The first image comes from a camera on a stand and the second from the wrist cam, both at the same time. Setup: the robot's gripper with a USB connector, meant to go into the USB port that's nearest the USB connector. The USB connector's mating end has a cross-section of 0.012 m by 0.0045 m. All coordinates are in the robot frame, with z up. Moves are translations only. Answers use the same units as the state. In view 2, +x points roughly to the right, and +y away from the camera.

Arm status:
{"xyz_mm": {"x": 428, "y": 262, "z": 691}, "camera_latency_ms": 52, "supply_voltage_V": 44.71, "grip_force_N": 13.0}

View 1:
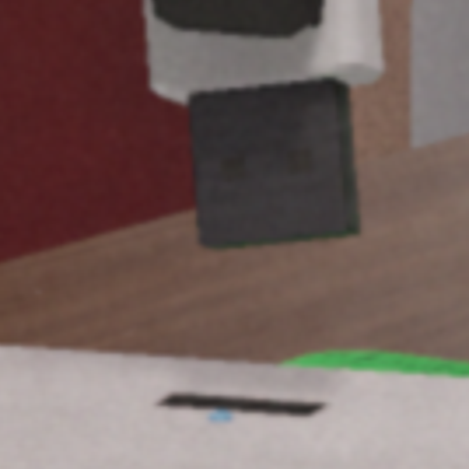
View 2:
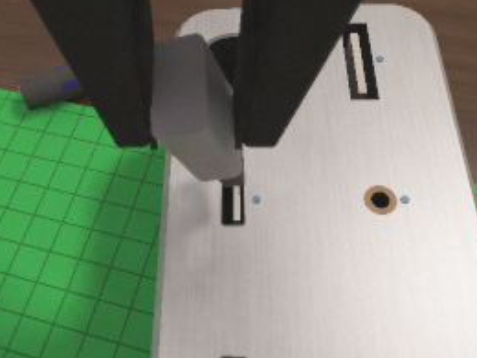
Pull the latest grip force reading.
13.0 N
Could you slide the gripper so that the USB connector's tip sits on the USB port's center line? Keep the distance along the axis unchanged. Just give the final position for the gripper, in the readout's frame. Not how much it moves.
{"x": 428, "y": 259, "z": 691}
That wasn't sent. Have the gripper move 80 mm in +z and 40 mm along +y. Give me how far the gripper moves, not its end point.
{"x": 0, "y": 40, "z": 80}
